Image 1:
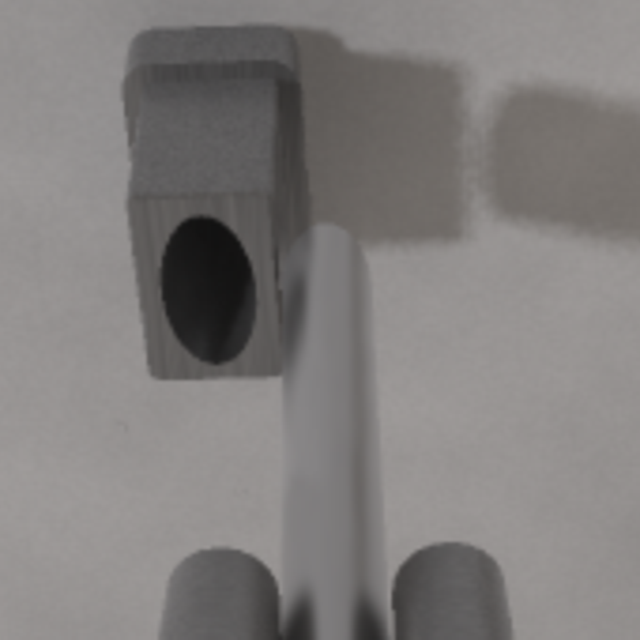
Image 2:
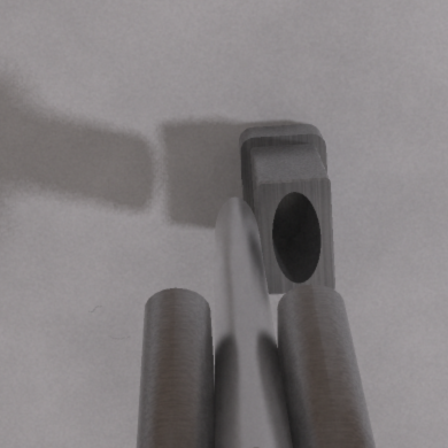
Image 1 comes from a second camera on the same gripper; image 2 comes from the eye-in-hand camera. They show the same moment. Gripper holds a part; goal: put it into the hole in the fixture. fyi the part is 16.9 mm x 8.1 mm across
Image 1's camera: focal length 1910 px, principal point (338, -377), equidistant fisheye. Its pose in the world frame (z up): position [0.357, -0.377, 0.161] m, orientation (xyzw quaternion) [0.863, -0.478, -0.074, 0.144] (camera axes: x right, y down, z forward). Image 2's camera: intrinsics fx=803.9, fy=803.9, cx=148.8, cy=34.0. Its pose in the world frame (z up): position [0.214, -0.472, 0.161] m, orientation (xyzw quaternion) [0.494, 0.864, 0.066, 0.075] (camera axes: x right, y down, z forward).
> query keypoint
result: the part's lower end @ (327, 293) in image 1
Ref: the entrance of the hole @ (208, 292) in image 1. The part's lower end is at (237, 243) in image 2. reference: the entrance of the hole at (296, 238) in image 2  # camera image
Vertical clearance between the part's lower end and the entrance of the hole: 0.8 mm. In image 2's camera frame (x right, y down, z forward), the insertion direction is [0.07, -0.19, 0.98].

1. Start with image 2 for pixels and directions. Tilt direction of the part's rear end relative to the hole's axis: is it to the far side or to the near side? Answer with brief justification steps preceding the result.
If it were straight, the part would be seen about 25° from end-on
It's seen about 21° from end-on
Its rear end leans 25 - 21 = 4° to the near side, so its leading end points to the far side
=> Near side
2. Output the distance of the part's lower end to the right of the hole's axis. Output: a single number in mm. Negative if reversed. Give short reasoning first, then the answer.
Leading end at (237, 243), hole at (296, 238)
Gap along the axis ≈ 0.8 mm
Pushed straight in, it lands at (237, 241)
Its miss has a component of 59.3 px left
Scale that way ≈ 5.63 px/mm
Offset = 59.3 / 5.63 = 10.5 mm
=> -10.5
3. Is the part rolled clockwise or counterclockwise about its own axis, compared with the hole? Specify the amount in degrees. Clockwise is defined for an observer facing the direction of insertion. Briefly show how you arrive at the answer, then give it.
Across its leading end, its midline runs from (214, 243) to (259, 242)
Matched to the hole, that would run from (214, 244) to (259, 242)
So it's rolled about 1° clockwise
=> Clockwise, 1°
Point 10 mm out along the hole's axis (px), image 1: (203, 364)
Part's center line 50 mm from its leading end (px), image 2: (249, 400)
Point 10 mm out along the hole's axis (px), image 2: (303, 264)
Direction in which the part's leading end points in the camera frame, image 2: [0.08, -0.11, 0.99]
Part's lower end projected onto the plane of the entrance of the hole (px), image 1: (327, 288)
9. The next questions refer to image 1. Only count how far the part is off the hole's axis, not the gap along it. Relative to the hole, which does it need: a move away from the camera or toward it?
away
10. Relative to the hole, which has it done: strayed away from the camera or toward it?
toward
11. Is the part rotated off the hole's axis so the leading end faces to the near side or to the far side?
Near side
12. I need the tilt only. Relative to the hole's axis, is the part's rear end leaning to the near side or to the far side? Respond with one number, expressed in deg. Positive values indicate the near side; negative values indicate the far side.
-4
